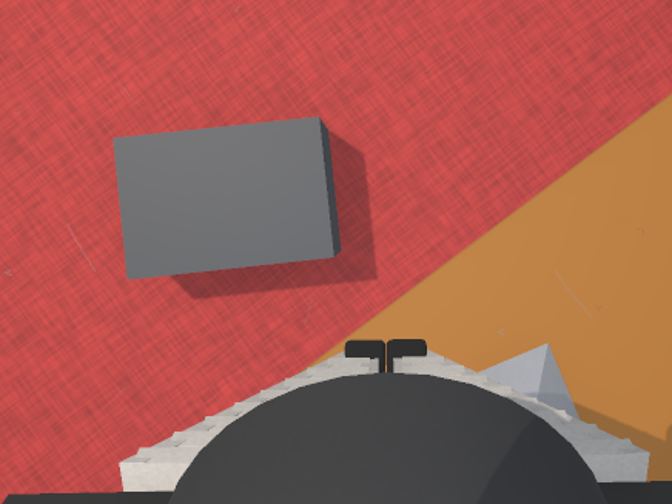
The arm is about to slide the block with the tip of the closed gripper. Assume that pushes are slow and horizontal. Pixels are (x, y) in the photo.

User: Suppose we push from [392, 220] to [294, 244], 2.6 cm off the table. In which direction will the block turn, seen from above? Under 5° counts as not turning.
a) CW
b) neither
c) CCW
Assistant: a
